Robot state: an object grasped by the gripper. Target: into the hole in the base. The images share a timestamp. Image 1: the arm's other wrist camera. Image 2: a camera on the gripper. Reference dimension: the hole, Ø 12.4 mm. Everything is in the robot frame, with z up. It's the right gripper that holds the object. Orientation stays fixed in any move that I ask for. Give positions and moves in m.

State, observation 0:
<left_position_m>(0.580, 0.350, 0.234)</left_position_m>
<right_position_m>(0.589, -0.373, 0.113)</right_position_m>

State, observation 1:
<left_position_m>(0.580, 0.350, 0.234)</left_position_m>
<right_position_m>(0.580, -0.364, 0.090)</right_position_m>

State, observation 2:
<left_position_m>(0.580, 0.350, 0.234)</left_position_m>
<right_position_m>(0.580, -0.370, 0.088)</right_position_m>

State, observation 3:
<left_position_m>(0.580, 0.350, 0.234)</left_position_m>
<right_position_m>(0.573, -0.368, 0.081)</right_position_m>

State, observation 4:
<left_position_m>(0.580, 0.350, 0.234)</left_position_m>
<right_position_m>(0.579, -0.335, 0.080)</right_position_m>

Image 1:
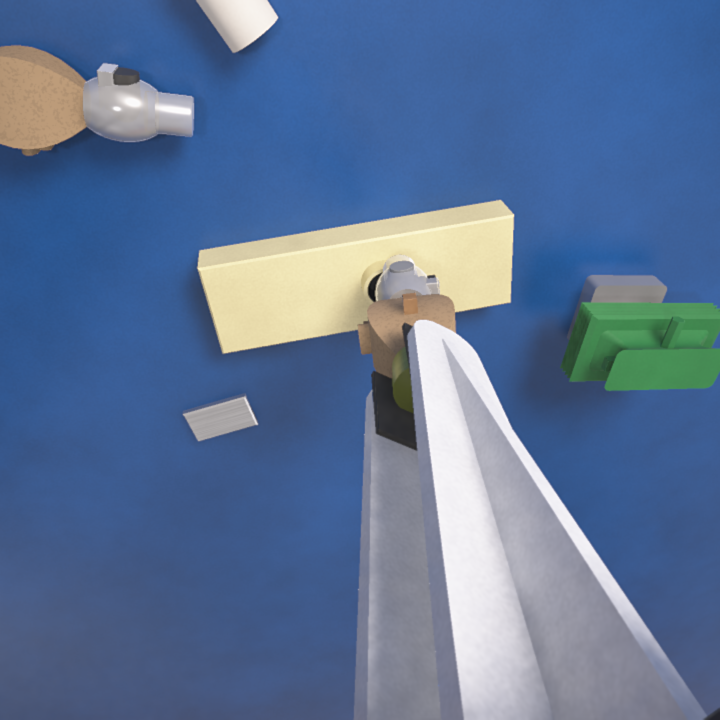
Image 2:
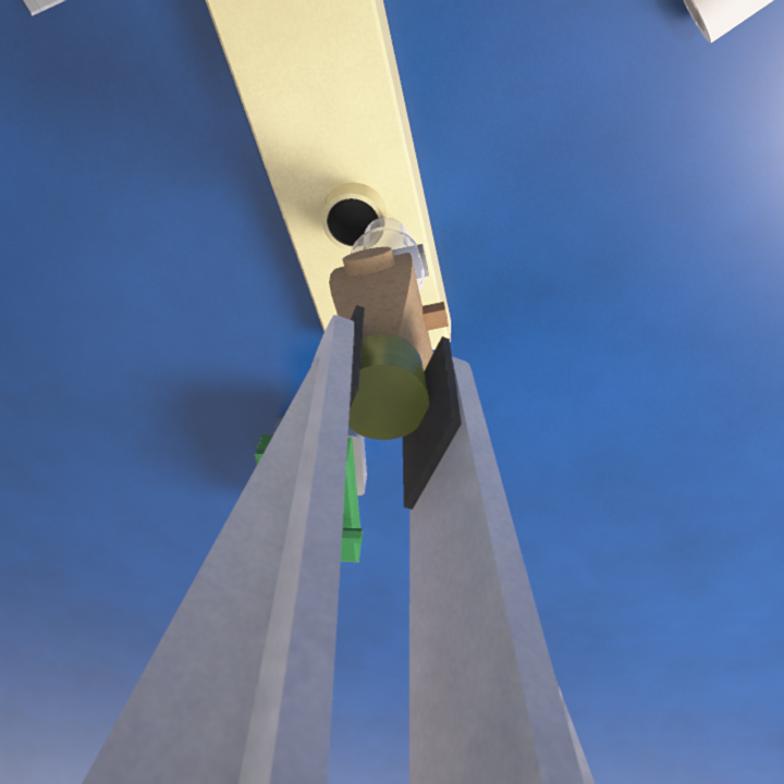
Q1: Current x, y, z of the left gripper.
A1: (0.580, 0.350, 0.234)
